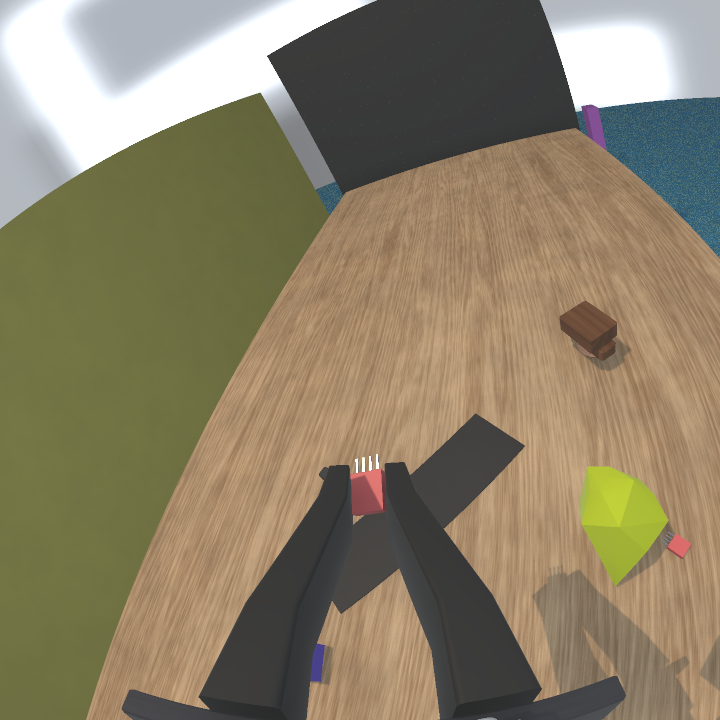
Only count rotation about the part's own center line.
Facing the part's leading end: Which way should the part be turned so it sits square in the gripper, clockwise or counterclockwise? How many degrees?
counterclockwise, 22 degrees

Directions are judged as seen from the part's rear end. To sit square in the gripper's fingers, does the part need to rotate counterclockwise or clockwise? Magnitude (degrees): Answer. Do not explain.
clockwise, 22 degrees
